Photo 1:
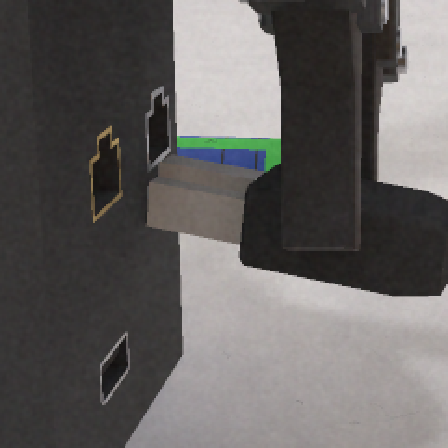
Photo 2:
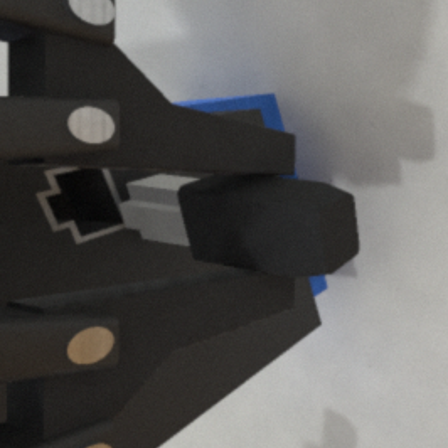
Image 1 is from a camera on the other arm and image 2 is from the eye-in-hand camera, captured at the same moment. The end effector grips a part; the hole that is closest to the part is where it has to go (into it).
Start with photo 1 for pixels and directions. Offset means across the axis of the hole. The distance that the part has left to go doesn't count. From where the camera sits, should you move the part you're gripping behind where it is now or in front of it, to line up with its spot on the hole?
Behind
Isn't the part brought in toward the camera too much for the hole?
Yes
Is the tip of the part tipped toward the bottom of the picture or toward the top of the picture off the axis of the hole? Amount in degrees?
8° up
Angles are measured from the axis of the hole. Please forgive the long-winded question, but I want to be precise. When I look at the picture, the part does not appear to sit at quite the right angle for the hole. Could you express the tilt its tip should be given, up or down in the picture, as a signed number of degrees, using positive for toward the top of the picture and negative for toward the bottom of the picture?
-8°
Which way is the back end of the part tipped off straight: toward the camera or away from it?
The back end is tipped toward the camera.
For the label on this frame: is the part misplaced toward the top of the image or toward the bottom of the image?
Bottom
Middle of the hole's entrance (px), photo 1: [158, 133]
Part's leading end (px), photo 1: [161, 194]
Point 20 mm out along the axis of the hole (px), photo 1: [292, 137]
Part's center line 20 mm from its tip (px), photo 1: [291, 219]
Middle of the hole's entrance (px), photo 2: [90, 200]
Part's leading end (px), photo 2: [150, 205]
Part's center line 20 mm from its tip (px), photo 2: [233, 217]
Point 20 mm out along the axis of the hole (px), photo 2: [160, 202]
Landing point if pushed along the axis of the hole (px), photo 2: [146, 205]
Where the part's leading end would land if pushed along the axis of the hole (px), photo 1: [153, 193]
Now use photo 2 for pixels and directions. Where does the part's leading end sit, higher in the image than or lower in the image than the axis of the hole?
Lower
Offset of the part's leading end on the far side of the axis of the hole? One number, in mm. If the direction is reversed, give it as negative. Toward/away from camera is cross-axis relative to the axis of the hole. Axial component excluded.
9.0
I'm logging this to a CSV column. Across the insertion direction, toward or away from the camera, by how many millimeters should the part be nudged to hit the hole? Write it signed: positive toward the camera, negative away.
9.0
